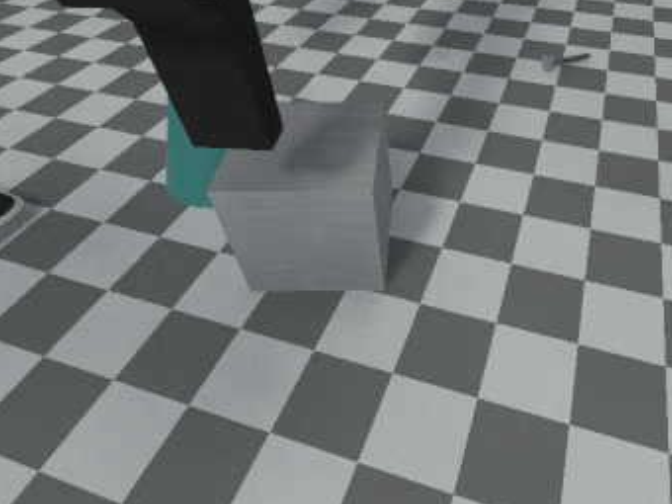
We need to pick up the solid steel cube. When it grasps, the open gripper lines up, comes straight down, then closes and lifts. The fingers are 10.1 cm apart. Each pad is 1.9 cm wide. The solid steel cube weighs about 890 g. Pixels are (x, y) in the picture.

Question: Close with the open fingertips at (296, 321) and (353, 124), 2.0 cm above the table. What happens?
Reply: It's held firmly, and lifts cleanly.
